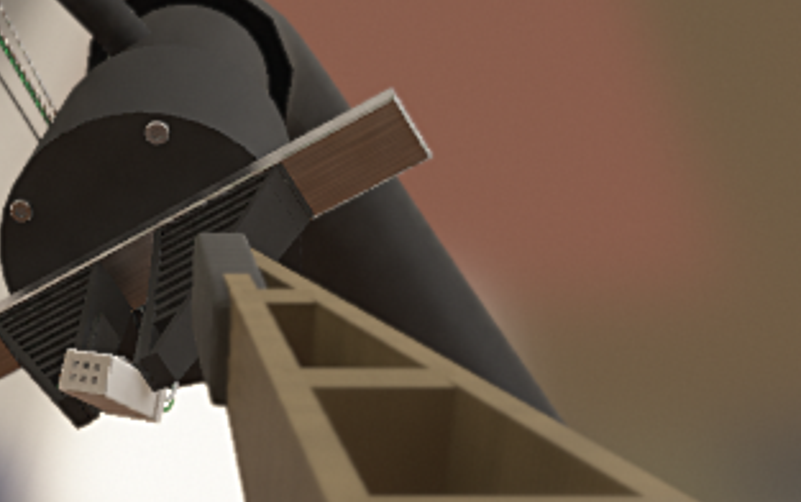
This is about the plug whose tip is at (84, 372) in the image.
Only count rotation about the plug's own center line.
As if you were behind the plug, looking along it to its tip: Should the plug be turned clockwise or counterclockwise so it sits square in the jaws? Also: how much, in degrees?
31 degrees clockwise
